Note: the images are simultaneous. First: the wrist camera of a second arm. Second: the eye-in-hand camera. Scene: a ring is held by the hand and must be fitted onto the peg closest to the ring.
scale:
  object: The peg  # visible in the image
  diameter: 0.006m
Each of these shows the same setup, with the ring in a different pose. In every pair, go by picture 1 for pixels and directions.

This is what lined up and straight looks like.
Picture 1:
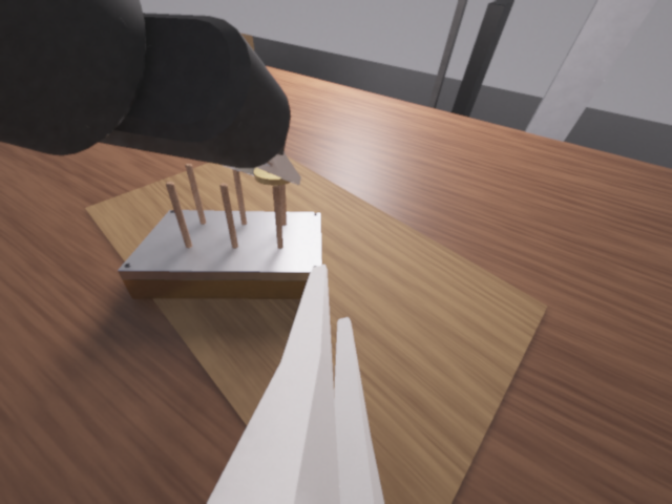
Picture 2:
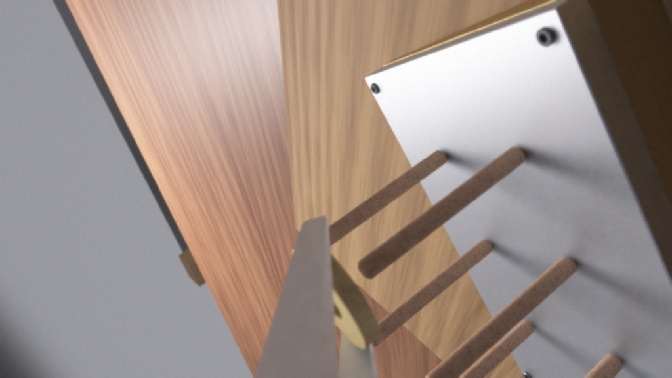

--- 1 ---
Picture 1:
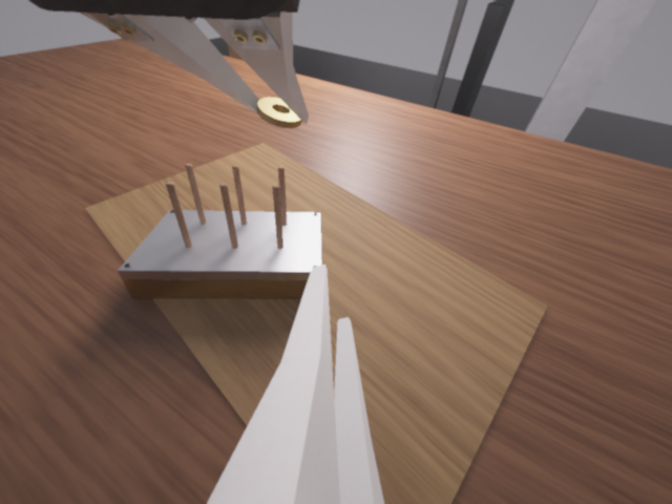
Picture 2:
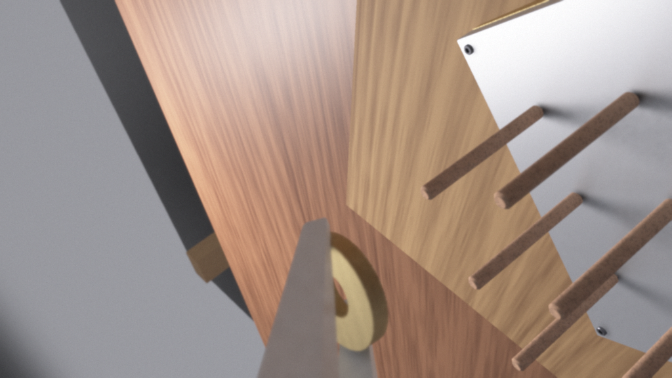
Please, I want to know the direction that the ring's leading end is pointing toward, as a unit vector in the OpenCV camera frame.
[-0.30, 0.62, 0.73]

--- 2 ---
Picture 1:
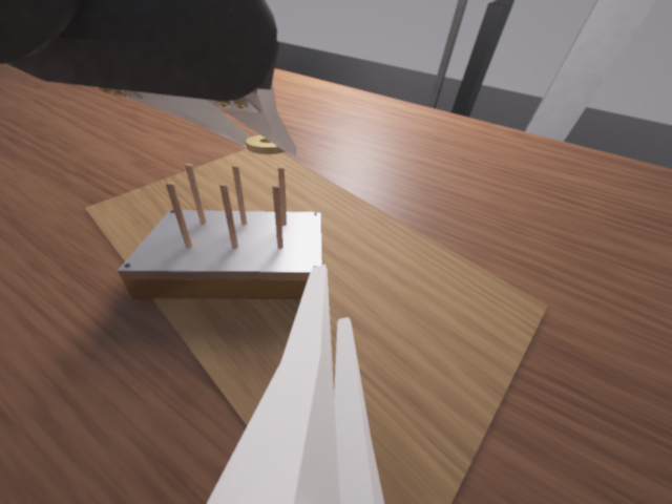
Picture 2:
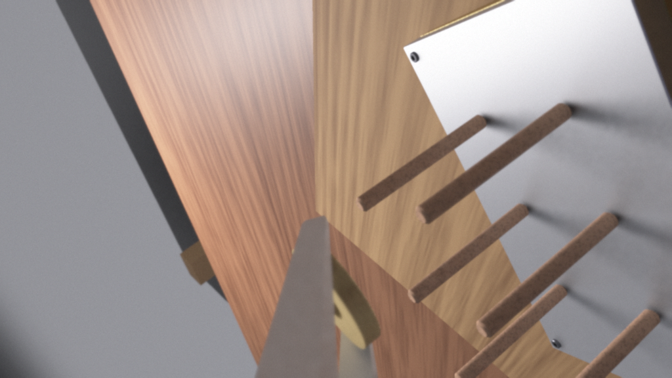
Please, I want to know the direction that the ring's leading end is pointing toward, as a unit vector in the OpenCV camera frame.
[-0.04, 0.80, 0.60]

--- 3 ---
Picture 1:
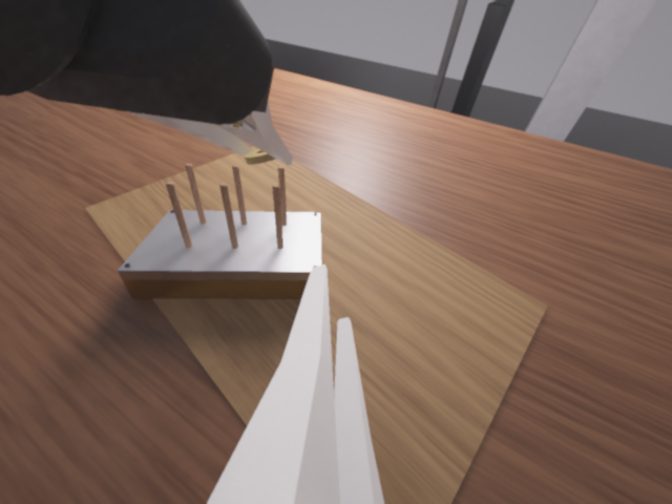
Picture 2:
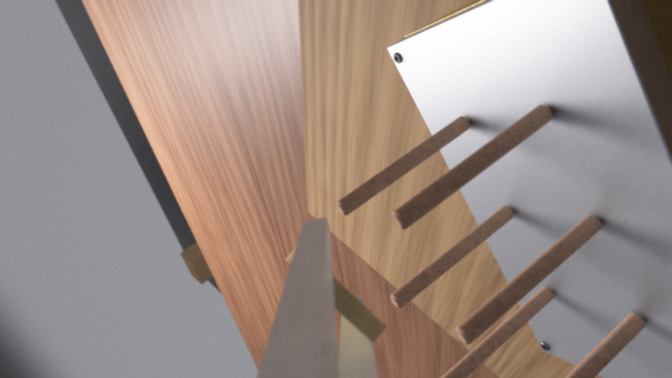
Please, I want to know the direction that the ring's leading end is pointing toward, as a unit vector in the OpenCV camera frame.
[0.20, 0.83, 0.52]

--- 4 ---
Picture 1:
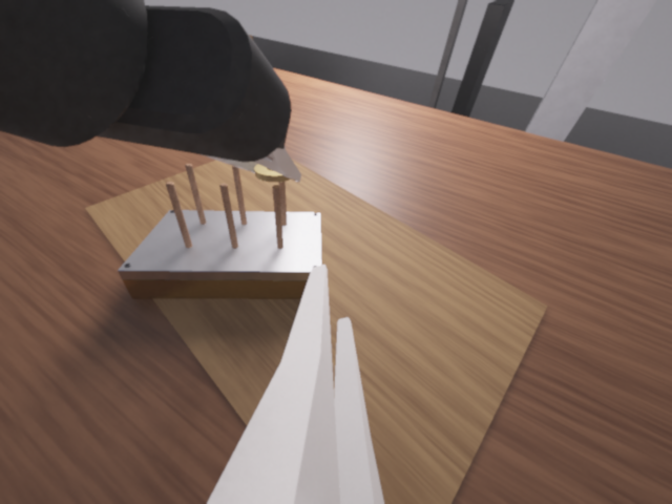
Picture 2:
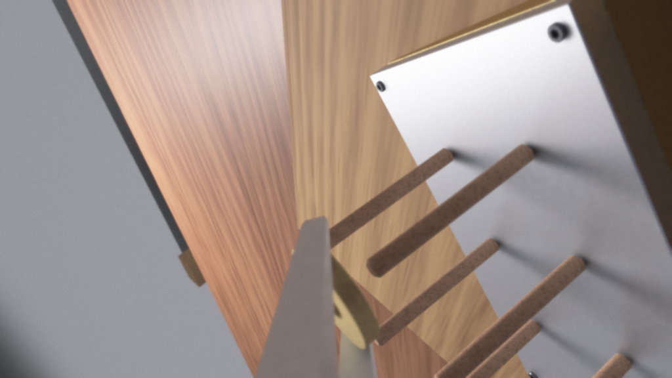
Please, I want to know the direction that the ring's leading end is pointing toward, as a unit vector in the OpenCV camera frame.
[-0.05, 0.80, 0.60]

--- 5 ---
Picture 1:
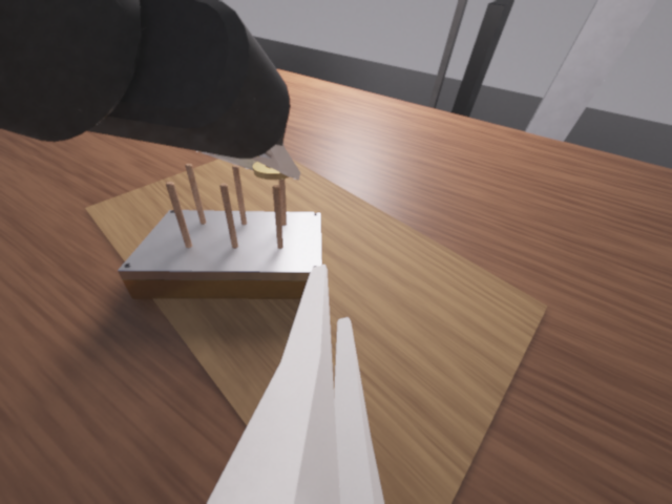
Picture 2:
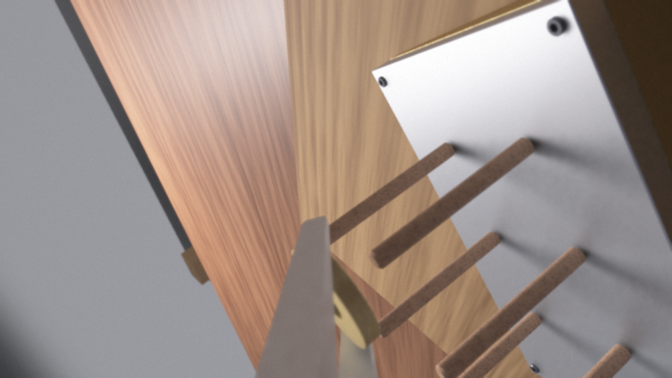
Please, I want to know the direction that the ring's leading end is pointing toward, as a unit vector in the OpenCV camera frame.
[-0.04, 0.80, 0.60]
